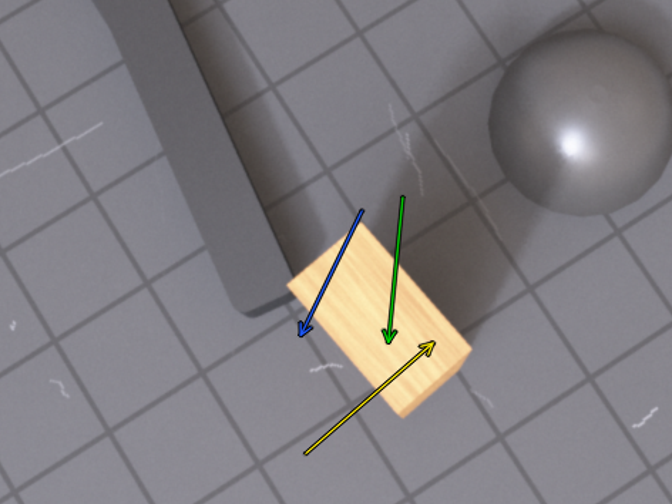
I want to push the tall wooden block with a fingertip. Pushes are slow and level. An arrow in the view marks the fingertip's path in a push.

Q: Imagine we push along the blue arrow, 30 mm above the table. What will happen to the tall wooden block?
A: It slides, and turns counterclockwise by about 50° (seen from above).
